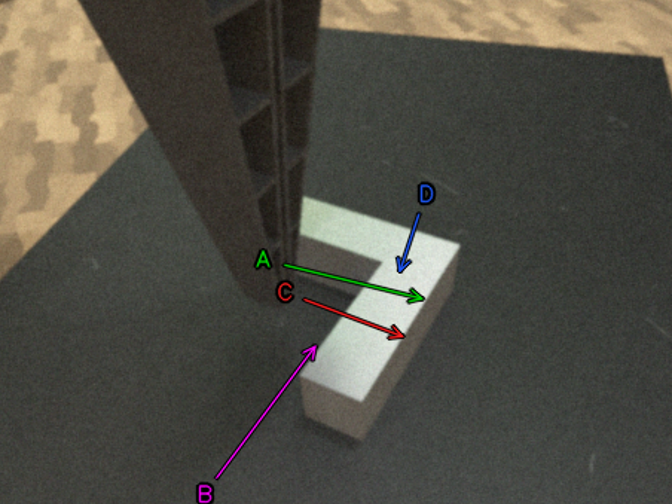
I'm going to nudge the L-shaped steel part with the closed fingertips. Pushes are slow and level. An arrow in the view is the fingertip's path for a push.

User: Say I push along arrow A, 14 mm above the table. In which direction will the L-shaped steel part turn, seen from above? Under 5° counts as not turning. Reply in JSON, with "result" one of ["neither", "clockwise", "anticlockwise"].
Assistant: {"result": "neither"}
